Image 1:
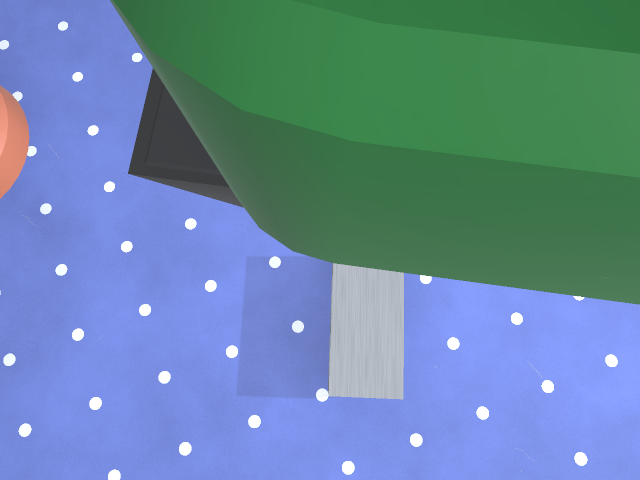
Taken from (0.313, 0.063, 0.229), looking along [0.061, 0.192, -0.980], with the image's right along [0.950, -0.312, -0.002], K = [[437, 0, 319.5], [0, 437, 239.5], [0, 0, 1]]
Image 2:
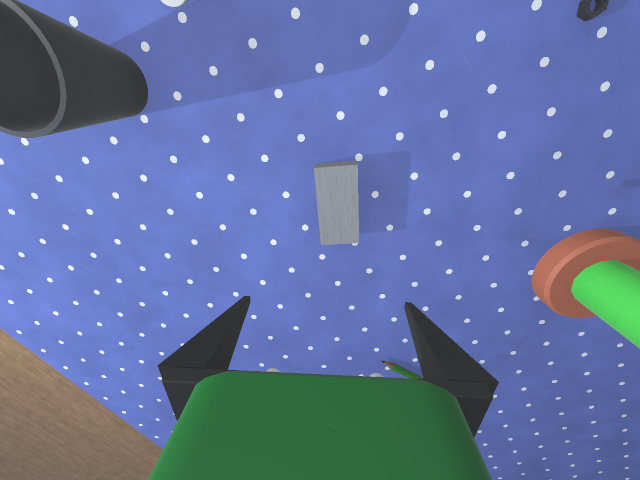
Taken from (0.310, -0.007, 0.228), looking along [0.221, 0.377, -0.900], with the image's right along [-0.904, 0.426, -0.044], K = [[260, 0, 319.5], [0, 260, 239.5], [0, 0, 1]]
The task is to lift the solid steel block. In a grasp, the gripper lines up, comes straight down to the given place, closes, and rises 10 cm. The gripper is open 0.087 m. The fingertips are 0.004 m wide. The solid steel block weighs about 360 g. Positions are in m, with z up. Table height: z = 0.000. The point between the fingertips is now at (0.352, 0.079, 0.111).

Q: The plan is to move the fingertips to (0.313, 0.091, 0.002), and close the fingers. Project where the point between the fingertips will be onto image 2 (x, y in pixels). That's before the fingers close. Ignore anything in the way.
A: (372, 221)

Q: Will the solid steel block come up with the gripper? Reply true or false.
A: false
